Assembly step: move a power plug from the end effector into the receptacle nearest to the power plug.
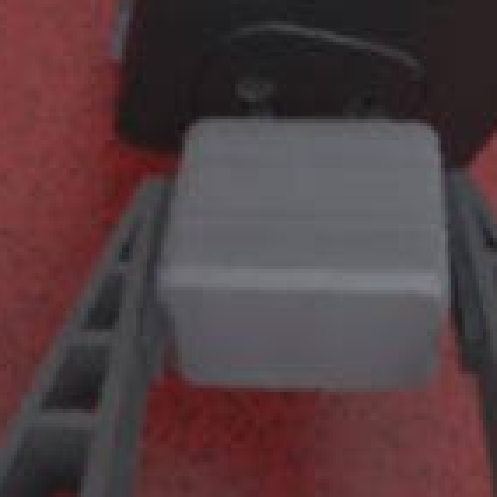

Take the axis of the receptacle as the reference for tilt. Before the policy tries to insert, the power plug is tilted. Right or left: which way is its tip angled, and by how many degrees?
Right, 4 degrees
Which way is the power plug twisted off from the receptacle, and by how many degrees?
Counterclockwise, 20°
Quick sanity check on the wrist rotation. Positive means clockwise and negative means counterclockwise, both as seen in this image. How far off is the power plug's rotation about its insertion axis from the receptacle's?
-20°
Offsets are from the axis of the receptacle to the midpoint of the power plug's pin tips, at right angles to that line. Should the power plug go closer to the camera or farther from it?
Closer
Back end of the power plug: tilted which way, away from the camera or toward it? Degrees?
Toward the camera, 12°
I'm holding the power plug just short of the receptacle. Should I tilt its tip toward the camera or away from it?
Toward the camera.
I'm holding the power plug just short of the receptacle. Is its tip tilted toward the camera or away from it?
Away from the camera.
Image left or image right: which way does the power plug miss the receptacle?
Image right
